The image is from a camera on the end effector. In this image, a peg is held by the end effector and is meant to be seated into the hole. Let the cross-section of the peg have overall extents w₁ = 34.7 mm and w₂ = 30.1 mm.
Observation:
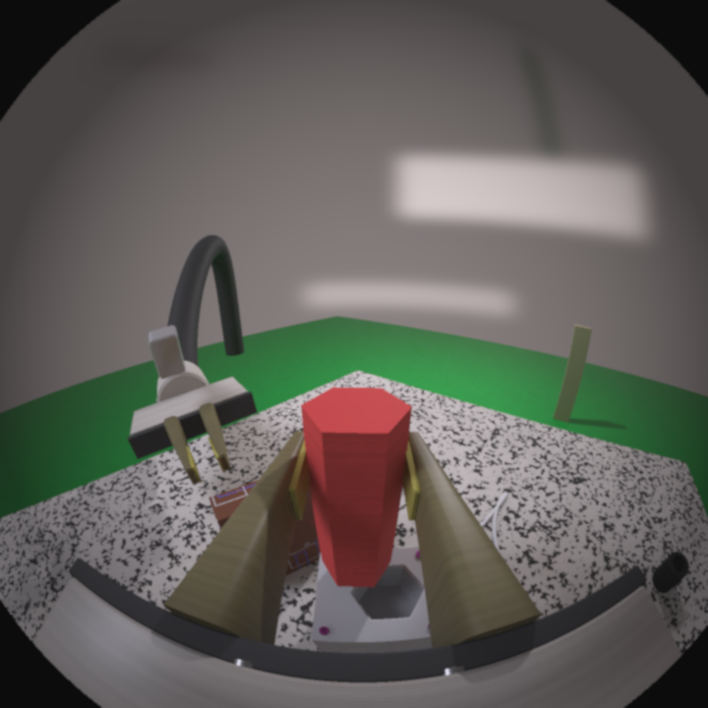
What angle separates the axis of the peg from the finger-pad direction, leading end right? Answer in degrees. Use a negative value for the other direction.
-1
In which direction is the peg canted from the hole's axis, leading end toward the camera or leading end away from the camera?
toward
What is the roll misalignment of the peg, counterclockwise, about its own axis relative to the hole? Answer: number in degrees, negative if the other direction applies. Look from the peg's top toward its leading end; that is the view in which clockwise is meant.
-1
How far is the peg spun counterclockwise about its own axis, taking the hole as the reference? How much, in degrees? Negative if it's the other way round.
-1
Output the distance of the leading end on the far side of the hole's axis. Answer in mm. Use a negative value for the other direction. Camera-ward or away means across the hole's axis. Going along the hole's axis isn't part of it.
12.8
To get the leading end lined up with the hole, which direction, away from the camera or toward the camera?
toward
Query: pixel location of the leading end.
(356, 562)
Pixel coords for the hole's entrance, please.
(388, 591)
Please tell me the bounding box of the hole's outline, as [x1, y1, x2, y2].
[354, 566, 422, 619]
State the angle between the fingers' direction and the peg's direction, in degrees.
91 deg
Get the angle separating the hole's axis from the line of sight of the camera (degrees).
22 deg
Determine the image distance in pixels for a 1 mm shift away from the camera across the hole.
1.6
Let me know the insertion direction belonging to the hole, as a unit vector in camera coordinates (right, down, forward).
[0.00, 0.95, 0.33]
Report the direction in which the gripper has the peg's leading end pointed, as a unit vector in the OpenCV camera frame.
[-0.01, 0.95, 0.30]
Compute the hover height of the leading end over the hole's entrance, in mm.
9.7 mm
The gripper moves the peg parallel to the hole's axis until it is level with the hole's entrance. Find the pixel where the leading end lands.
(356, 569)
